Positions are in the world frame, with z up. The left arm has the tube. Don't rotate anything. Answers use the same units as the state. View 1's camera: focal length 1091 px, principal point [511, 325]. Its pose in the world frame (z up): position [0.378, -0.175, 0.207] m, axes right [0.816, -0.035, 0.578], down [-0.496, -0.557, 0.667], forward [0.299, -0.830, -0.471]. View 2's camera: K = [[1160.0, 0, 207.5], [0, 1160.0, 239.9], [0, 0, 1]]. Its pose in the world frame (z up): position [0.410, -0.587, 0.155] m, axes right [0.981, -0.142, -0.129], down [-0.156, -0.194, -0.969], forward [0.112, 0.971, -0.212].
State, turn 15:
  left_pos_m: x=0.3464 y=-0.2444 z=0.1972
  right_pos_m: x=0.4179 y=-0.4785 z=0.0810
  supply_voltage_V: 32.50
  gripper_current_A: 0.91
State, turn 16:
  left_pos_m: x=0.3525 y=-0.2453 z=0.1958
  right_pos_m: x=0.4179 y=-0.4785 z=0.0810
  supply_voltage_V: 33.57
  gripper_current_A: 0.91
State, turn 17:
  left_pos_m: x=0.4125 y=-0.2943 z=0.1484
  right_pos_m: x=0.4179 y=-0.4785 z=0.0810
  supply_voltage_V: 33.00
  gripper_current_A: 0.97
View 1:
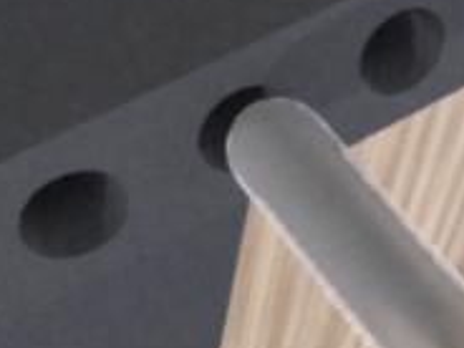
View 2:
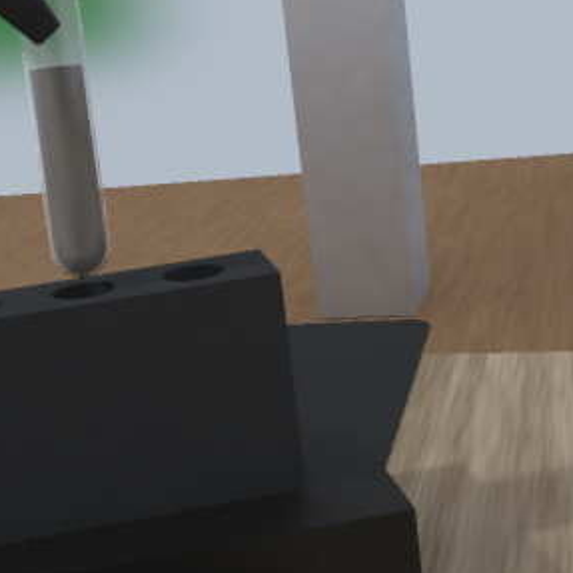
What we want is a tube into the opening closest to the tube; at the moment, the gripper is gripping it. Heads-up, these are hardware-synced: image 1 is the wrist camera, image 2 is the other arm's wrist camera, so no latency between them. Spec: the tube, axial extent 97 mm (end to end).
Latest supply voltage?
33.00 V

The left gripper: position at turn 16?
x=0.3525 y=-0.2453 z=0.1958
